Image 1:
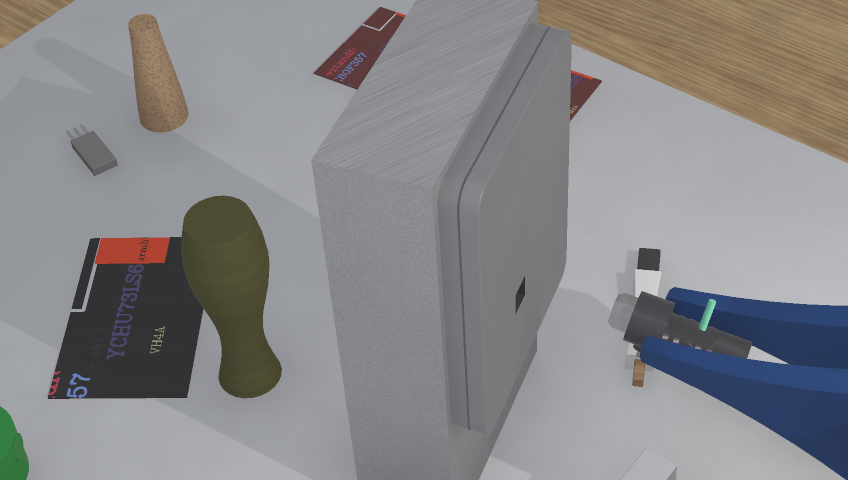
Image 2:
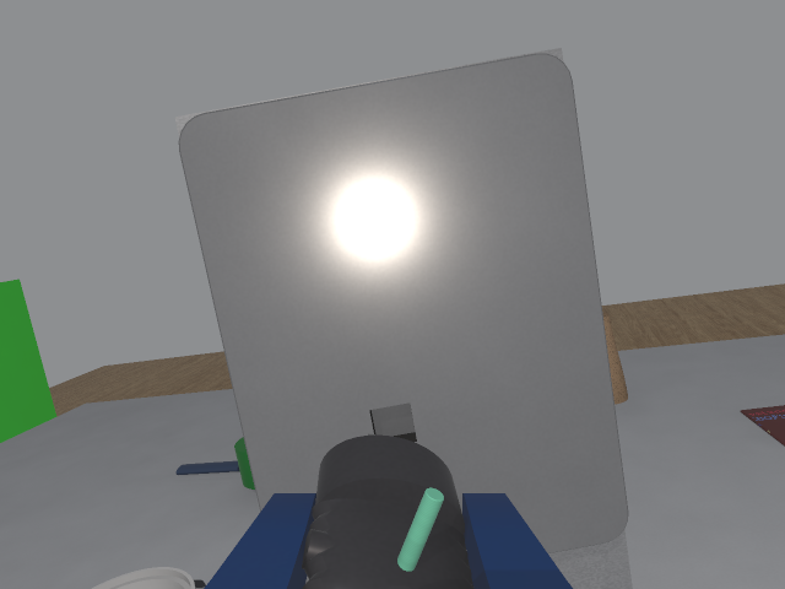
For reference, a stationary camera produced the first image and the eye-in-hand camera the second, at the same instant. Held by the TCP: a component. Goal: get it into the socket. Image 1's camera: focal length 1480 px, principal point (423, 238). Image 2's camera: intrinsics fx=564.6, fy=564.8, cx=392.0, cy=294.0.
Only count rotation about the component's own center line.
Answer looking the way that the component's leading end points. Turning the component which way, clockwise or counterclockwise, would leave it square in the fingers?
counterclockwise
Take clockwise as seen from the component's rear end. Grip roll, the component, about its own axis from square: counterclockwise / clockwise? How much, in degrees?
clockwise, 19 degrees
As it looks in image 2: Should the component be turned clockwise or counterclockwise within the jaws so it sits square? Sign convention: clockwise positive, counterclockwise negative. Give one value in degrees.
-19
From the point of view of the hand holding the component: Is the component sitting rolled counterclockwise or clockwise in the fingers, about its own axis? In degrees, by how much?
clockwise, 19 degrees
